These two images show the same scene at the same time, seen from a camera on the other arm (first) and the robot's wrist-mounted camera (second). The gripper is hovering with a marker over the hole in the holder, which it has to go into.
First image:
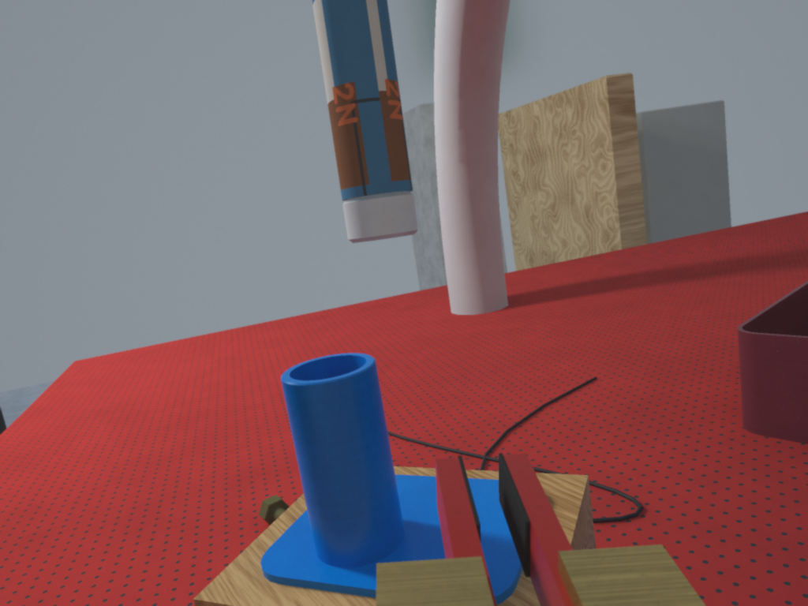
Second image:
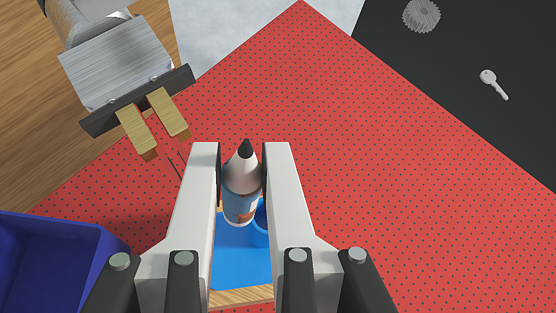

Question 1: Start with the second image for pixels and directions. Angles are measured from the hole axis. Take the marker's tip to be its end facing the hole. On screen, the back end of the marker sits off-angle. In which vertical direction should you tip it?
Up
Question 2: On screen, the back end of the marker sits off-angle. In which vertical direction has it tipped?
Down
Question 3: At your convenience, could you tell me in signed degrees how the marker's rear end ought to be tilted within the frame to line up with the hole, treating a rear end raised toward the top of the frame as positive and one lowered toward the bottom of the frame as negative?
+3.4°
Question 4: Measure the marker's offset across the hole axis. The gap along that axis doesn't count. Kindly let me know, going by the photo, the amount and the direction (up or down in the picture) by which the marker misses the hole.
Down, 7.1 mm
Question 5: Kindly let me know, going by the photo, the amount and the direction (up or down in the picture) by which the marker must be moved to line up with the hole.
Up, 7.1 mm
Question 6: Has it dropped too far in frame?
Yes
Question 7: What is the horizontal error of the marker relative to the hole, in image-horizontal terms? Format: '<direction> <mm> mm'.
left 19.8 mm
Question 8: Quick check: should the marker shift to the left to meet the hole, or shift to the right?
It should shift to the right.
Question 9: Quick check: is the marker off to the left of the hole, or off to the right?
It's off to the left.
